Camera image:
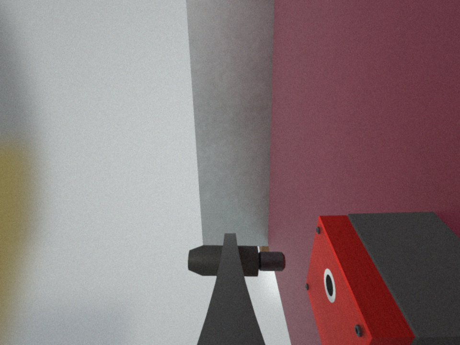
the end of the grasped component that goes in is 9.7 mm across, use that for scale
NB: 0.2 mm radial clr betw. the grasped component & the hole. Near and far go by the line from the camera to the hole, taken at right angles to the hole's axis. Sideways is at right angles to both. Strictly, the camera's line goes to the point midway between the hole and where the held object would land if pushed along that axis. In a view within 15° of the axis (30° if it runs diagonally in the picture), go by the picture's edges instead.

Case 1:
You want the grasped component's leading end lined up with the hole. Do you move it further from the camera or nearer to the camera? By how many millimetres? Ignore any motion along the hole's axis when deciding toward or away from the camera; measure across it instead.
Nearer, 3.1 mm
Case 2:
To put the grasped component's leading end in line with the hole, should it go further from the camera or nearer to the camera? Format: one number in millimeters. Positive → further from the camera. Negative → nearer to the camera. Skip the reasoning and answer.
-3.1
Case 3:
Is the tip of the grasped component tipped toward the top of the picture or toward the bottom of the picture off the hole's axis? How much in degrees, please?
Down, 2.2 deg
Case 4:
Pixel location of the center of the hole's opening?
(329, 285)
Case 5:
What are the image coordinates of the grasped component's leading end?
(284, 261)
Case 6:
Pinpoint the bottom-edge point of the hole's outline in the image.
(330, 296)
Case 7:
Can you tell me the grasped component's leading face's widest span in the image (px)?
14 px
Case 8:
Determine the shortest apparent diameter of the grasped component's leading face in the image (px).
3 px
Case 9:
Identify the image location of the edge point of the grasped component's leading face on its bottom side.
(284, 268)
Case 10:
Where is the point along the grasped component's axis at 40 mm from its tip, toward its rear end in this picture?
(207, 260)
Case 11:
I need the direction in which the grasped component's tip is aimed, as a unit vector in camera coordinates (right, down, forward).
[1.00, 0.02, 0.01]
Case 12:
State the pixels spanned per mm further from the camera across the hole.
0.7
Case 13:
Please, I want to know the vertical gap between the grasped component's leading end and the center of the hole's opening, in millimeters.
20.7 mm
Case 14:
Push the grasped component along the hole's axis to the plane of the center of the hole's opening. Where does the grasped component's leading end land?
(324, 260)
